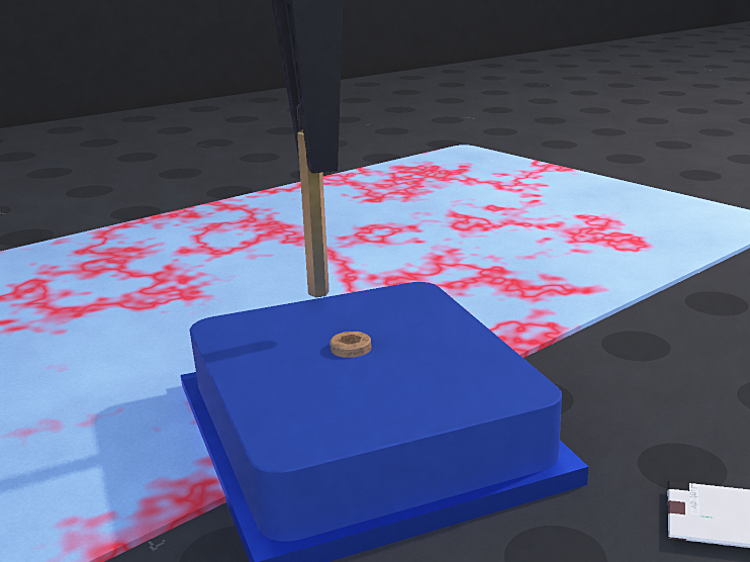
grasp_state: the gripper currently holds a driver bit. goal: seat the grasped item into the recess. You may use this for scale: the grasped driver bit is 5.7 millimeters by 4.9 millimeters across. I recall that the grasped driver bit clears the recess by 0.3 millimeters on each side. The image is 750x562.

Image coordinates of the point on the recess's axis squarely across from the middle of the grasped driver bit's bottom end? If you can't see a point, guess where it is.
[348, 308]
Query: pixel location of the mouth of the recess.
[350, 339]
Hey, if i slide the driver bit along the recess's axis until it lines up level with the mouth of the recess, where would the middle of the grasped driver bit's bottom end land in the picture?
[321, 324]
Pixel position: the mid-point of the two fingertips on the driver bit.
[317, 164]
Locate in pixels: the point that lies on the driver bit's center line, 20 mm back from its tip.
[314, 222]
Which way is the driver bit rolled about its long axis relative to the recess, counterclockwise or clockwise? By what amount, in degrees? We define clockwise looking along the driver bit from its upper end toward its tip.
4° clockwise
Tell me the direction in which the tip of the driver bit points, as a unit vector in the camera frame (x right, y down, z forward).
[-0.03, 0.88, 0.47]
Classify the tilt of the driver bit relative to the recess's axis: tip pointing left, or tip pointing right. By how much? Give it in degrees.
1° left
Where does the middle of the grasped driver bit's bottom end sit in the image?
[318, 293]
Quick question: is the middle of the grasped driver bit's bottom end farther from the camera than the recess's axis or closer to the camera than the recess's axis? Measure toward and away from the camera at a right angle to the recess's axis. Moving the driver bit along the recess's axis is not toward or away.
Farther
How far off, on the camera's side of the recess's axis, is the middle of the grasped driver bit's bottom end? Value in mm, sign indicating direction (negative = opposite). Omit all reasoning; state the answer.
-10.9
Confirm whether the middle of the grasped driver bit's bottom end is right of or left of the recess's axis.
Left
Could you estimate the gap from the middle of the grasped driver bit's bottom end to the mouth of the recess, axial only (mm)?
8.8
